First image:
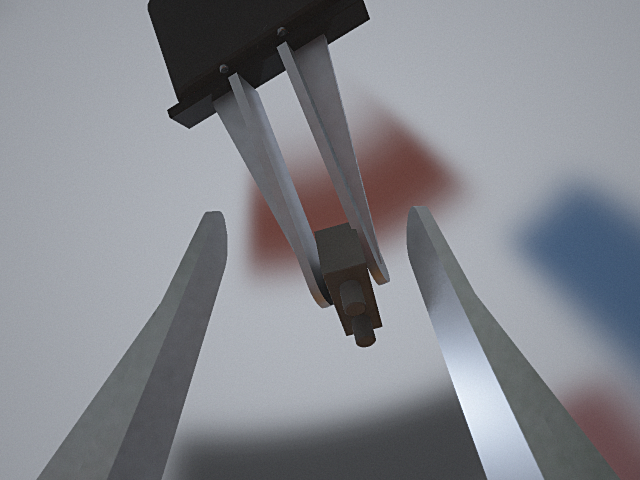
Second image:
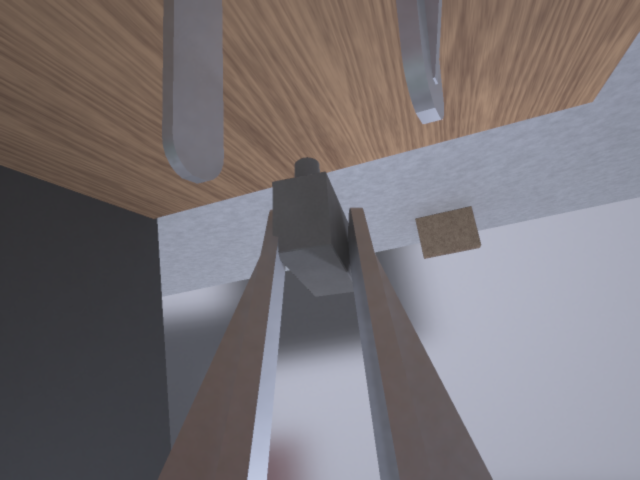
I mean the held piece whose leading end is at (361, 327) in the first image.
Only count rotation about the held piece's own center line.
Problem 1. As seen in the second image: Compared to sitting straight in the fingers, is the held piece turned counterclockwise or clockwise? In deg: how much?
14° counterclockwise

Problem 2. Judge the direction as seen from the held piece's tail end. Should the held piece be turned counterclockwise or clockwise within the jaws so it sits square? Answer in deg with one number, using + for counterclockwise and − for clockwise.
-14

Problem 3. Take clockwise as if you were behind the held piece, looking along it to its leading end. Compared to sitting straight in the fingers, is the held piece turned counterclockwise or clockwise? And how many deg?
14° counterclockwise
